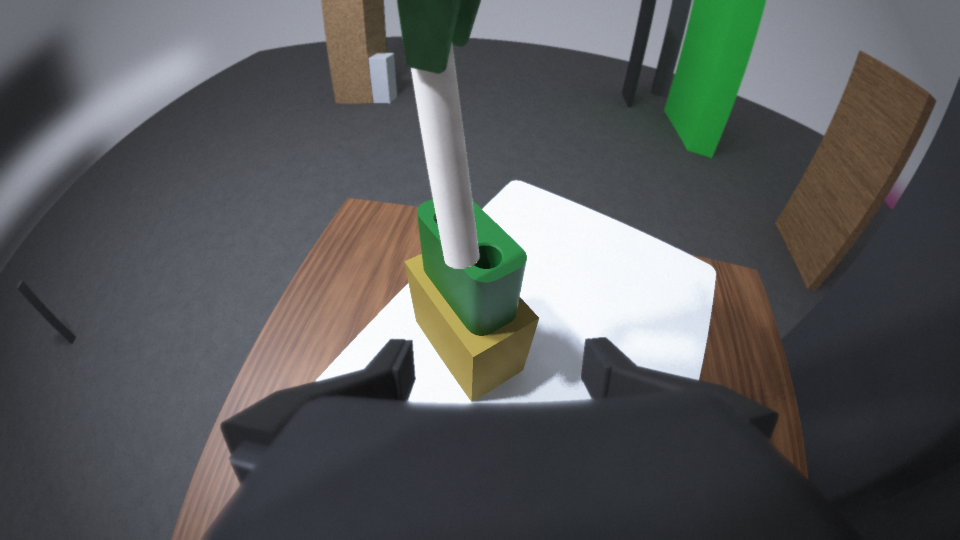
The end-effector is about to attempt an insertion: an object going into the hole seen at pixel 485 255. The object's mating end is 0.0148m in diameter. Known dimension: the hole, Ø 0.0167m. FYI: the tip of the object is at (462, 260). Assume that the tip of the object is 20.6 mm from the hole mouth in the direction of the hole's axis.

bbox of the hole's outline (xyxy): [469, 244, 502, 267]
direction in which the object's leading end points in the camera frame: [0.10, 0.82, 0.56]
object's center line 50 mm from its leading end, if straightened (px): (462, 156)
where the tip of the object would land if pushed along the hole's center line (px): (462, 290)
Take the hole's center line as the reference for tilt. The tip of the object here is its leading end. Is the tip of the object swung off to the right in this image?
Yes.
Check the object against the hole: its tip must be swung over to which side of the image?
Left
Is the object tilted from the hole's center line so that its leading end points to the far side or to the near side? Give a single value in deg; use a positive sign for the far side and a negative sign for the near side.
-14
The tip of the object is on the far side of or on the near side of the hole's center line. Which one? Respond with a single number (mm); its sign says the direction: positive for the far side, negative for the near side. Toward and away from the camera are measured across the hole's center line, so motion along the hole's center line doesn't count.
-23.0
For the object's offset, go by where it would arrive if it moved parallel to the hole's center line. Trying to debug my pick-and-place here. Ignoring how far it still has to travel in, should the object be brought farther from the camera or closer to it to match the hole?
Farther
